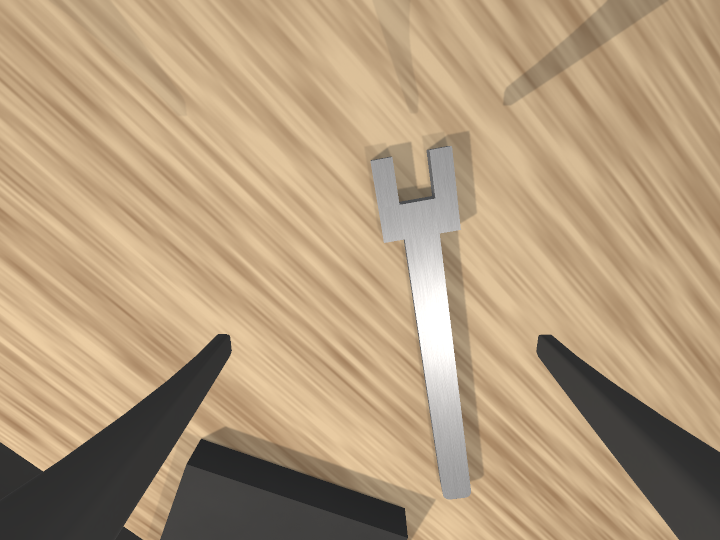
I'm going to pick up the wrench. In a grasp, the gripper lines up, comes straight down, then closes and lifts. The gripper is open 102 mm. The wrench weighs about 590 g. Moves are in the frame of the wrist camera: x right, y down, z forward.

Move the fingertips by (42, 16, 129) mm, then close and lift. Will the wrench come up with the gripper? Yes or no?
Yes

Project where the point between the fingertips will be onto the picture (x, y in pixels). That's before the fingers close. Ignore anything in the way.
(434, 331)
